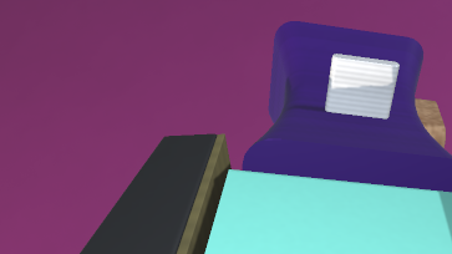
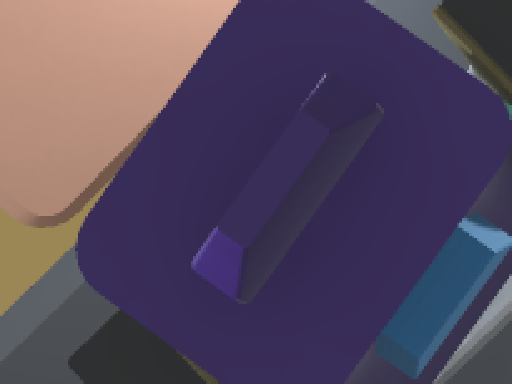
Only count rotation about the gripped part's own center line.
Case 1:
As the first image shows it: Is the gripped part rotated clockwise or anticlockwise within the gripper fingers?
Clockwise
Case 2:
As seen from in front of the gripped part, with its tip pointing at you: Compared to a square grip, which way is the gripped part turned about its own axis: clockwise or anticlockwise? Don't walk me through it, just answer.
Anticlockwise
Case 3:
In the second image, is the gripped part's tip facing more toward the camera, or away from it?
Toward
